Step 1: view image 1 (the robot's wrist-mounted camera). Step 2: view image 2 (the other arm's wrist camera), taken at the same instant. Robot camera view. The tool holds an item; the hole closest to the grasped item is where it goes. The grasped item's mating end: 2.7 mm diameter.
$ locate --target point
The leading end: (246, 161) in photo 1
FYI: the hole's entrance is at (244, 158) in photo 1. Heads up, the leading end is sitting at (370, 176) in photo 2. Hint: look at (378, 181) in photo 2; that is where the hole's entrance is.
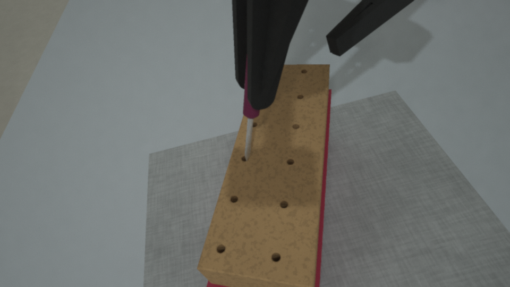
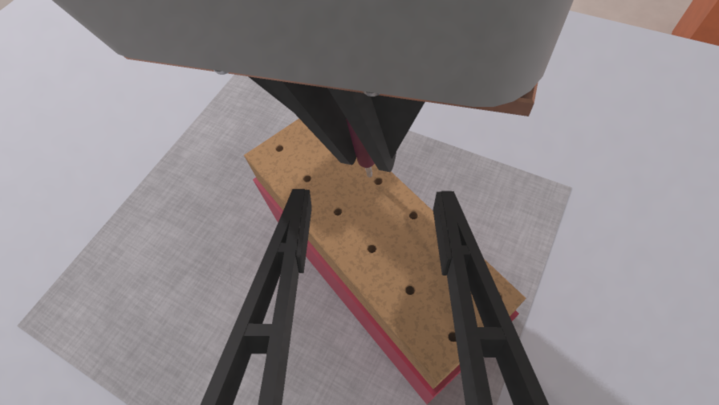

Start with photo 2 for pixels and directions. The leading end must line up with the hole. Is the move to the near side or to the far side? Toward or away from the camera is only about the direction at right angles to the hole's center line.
Near side
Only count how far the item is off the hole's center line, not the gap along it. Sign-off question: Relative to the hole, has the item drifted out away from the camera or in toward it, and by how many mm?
Out away from the camera, 1.5 mm
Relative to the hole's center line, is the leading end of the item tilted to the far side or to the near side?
Far side
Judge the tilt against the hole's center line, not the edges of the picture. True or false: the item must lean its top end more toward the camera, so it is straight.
False
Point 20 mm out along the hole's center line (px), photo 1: (237, 133)
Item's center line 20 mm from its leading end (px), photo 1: (249, 130)
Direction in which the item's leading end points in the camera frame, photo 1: [-0.09, 0.78, 0.62]
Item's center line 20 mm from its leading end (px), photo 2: (367, 165)
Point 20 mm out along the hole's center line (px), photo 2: (375, 156)
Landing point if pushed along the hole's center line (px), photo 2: (370, 179)
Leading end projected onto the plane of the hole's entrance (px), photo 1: (247, 163)
